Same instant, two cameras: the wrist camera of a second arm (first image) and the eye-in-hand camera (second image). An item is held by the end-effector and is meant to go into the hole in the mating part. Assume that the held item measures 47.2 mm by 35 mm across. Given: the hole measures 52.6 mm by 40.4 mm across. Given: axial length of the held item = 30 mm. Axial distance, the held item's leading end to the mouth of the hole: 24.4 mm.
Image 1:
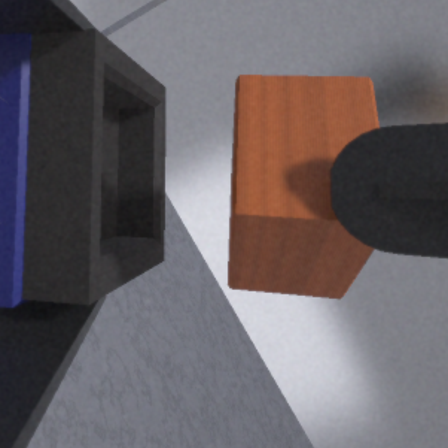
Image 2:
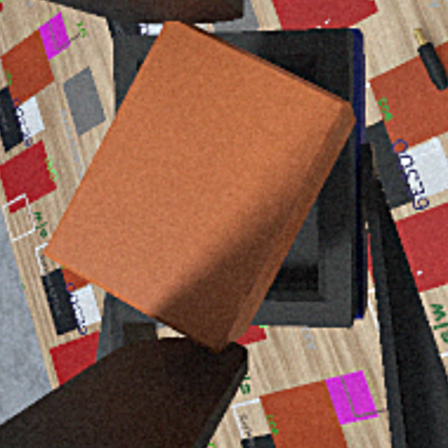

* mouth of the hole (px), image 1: (137, 169)
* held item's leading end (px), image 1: (231, 189)
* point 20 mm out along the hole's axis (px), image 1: (213, 169)
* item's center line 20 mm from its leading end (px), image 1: (315, 194)
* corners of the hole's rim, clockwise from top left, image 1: (106, 72), (160, 107), (159, 238), (102, 260)
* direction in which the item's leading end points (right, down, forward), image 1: [-0.98, -0.04, 0.19]
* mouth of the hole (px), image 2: (229, 178)
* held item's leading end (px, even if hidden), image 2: (226, 185)
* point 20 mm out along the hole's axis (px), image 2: (207, 184)
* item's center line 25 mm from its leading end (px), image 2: (198, 180)
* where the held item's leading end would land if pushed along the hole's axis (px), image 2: (250, 178)
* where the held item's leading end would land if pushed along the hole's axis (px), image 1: (137, 188)
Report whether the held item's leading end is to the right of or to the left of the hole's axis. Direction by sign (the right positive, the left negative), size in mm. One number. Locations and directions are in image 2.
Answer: 4.9
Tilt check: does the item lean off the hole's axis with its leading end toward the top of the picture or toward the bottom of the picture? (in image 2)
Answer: down
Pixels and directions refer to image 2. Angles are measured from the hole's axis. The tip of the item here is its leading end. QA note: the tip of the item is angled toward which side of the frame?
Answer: Left
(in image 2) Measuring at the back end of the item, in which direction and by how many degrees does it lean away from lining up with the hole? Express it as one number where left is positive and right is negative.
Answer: -2°
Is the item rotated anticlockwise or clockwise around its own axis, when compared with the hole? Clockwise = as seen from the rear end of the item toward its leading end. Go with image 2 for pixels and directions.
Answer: clockwise
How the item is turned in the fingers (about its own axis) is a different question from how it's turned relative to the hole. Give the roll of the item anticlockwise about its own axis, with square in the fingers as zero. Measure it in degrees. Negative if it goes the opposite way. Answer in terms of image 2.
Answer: -28
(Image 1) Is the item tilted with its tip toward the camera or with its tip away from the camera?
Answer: It's tilted 6° with its tip toward the camera.
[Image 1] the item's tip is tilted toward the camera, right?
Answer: yes
